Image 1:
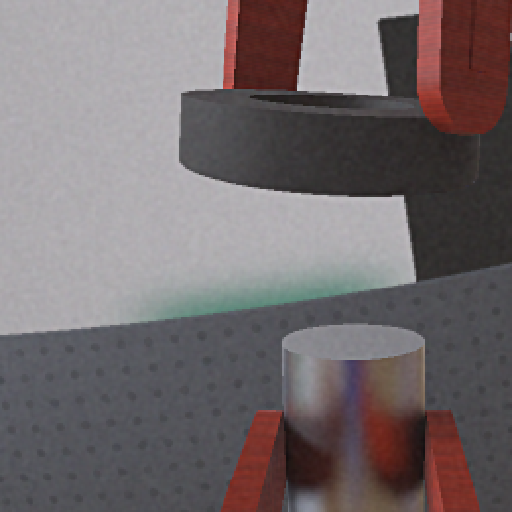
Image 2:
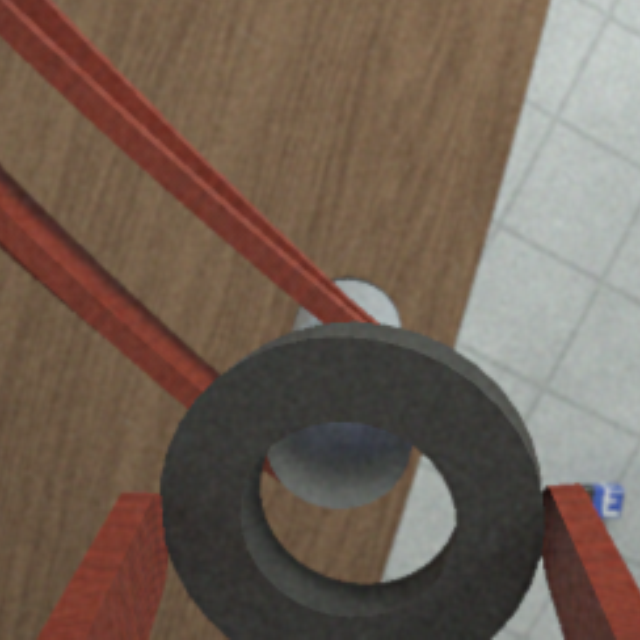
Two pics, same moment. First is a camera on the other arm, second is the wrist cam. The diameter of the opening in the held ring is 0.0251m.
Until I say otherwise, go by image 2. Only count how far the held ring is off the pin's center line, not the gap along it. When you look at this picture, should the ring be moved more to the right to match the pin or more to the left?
left
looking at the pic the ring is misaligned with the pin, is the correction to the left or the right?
to the left
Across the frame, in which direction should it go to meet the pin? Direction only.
left
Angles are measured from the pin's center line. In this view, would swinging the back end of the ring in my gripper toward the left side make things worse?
Yes
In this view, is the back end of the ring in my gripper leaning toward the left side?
Yes
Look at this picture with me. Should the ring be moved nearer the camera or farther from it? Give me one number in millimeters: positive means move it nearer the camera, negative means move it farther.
-2.1 mm
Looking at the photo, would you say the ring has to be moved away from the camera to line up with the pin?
Yes
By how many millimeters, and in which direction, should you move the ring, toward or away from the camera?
2.1 mm away from the camera
